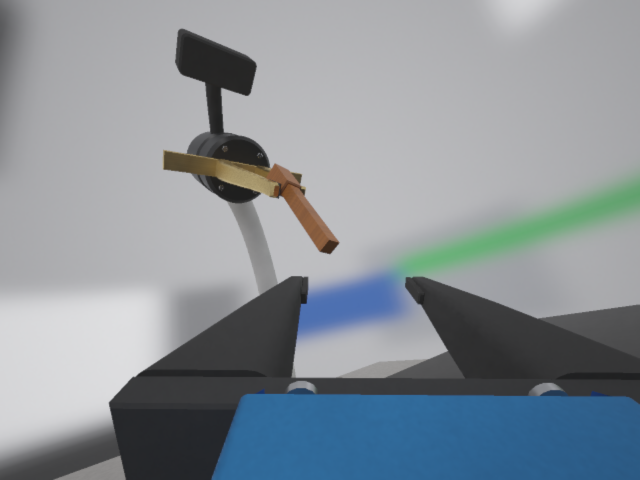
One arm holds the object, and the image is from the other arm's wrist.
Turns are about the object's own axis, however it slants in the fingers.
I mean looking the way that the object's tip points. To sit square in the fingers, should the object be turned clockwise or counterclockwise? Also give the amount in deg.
14° clockwise
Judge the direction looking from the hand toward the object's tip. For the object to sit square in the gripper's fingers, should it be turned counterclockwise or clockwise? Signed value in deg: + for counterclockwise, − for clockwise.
-14
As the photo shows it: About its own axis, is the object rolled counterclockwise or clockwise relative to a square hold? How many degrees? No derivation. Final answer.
14° clockwise
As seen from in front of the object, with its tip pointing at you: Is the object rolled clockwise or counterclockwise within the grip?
clockwise
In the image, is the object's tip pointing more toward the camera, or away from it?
toward
